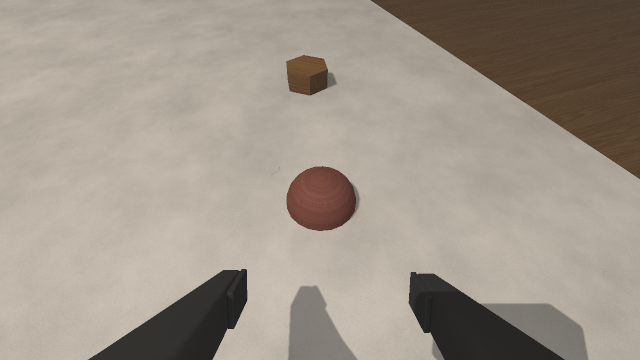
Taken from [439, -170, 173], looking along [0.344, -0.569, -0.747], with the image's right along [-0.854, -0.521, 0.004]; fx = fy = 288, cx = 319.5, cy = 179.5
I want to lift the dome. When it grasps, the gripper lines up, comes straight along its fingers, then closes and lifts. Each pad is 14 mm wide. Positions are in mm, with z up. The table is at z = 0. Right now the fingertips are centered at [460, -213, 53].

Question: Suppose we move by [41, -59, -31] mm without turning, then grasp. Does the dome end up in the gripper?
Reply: No.

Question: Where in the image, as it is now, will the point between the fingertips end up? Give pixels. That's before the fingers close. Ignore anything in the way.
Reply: [318, 197]
